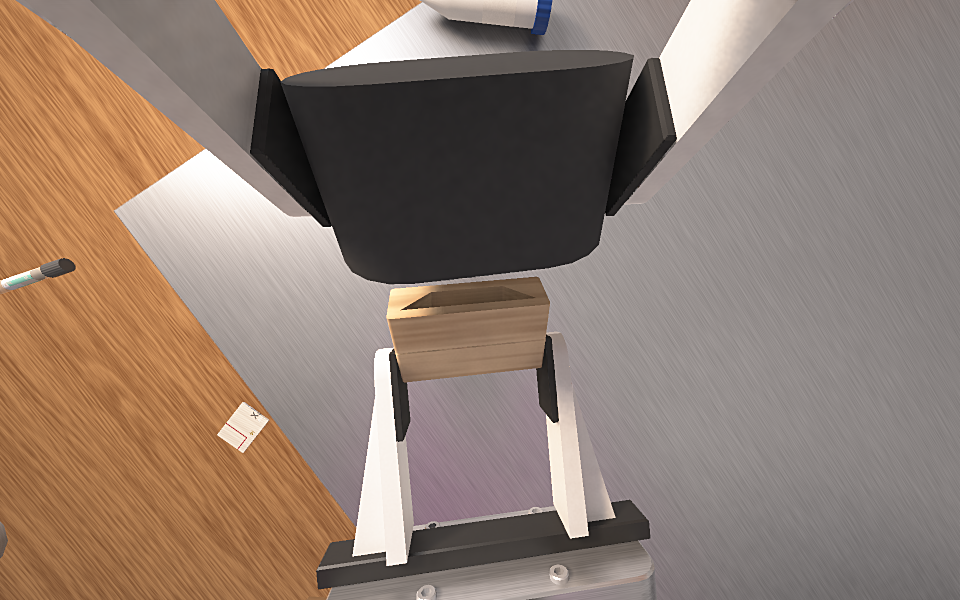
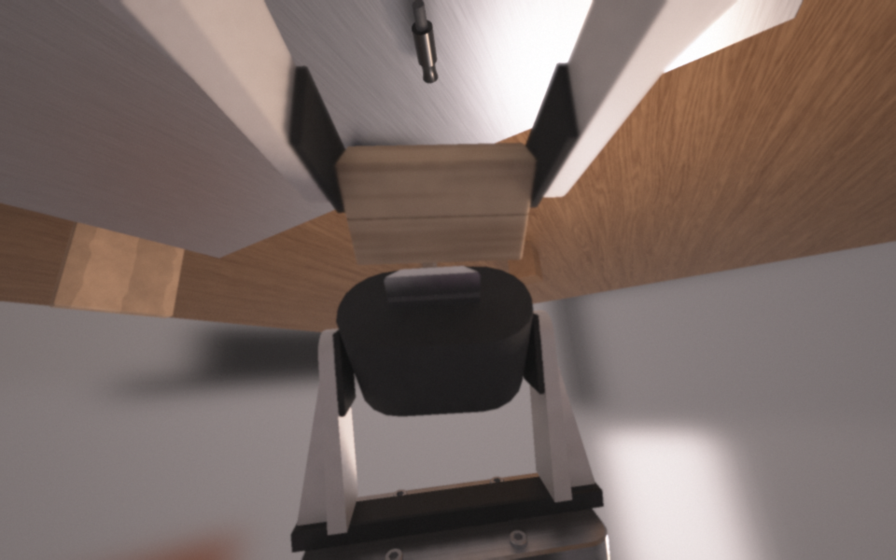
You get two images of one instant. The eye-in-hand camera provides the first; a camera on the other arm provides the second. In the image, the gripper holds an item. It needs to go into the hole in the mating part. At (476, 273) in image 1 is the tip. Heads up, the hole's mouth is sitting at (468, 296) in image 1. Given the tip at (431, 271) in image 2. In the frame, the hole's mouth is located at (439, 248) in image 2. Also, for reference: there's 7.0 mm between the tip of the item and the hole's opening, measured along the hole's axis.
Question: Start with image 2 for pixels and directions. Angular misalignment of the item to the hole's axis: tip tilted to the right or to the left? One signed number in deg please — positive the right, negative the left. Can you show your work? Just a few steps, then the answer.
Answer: Tip at (431, 271)
30 mm back along its center line: (439, 345)
If it were straight, that would be at (435, 344)
The difference has a component of 3.0 px to the right
At about 3.08 px/mm, that's 3.0 / 3.08 = 1.0 mm
Its rear end leans asin(1.0 / 30) = 2° that way, so its tip points to the left
=> -2
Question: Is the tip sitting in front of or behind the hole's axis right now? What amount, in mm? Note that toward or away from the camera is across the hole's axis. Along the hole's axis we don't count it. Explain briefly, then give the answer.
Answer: Image 2: tip at (431, 271), hole at (439, 248)
Image 1: tip at (476, 273), hole at (468, 296)
Let g be the gap along the axis, d the offset away from image 2's camera, and s the offset to the right in image 2
s ≈ -2.3 mm
In image 2 it looks 6.0 mm out along the axis: 0.84 g - 0.54 d - 0.01 s = 6.0
In image 1 it looks 5.4 mm out along the axis: 0.79 g + 0.61 d - 0.02 s = 5.4
Solving: g = 7.0 mm, d = -0.2 mm
=> in front, 0.2 mm
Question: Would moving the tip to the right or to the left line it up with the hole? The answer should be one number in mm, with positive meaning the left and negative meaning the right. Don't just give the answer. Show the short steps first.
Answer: Tip at (431, 271), hole at (439, 248)
Gap along the axis ≈ 7.0 mm
Pushed straight in, it lands at (430, 249)
Its miss has a component of 8.9 px to the left
Scale that way ≈ 3.92 px/mm
Offset = 8.9 / 3.92 = 2.3 mm
=> -2.3
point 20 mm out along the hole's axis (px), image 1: (463, 224)
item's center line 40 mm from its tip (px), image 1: (461, 80)
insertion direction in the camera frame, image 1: [0.02, 0.79, 0.61]
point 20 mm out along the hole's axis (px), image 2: (441, 305)
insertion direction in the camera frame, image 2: [-0.01, -0.79, -0.62]
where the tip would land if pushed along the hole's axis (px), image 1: (476, 296)
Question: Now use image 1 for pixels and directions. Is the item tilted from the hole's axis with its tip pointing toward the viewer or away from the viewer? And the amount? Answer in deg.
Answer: away, 1°
